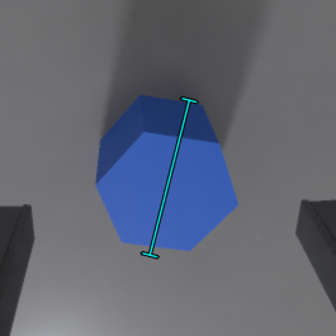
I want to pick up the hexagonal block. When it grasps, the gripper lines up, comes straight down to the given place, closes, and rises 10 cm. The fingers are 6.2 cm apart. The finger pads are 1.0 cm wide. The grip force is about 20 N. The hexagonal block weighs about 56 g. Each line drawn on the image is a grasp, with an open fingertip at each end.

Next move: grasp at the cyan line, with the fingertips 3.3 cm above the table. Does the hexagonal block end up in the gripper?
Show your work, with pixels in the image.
Open fingertips: (149, 255) and (189, 100)
Way in: clear.
The fingers overlap it by 0.5 cm from their tips.
Width at the pads: 4.2 cm
Once gripped, the pads press on it head-on.
Weight: about 56 g
Center of mass: (164, 170), 0.0 cm horizontally from the middle of where it's gripped
The pads can hold that.
Answer: Yes.
